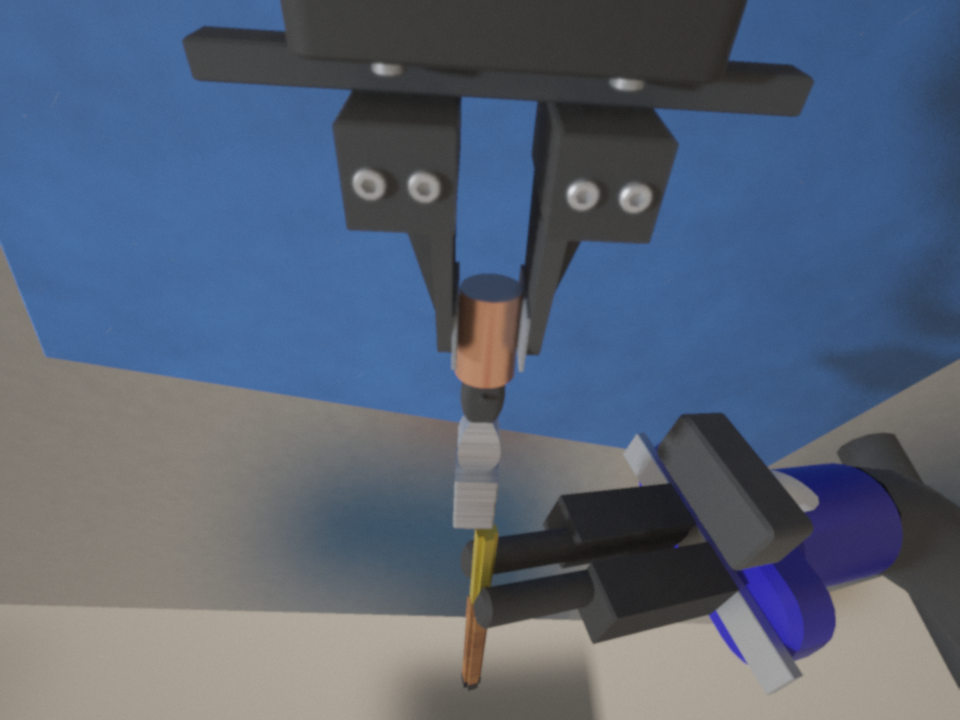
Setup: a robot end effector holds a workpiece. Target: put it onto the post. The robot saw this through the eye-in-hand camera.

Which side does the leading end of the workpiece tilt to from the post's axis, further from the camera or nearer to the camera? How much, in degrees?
0°
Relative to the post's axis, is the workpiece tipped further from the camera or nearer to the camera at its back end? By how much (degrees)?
0°
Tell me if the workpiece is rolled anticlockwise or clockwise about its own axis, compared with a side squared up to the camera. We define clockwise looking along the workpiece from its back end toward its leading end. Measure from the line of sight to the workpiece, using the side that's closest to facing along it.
anticlockwise
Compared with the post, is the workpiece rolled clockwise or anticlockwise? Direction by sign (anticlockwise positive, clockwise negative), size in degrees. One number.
-15
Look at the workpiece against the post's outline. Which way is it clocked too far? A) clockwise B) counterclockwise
A
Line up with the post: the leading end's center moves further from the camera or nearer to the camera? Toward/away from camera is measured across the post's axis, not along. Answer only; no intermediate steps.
nearer
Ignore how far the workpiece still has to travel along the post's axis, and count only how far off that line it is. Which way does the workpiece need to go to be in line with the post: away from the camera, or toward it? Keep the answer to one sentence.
It needs to go toward the camera.
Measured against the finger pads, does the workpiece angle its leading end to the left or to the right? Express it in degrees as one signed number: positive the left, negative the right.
0
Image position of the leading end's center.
[473, 511]
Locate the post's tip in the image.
[486, 530]
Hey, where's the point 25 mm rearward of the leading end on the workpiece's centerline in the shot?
[477, 464]
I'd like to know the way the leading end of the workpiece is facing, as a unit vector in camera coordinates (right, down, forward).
[-0.07, 0.74, 0.67]
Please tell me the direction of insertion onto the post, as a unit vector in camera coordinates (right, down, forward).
[-0.06, 0.74, 0.67]
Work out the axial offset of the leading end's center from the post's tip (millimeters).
6.2
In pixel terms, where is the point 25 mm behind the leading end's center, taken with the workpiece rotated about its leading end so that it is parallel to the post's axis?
[476, 464]
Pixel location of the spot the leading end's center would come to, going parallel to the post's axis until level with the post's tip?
[472, 521]
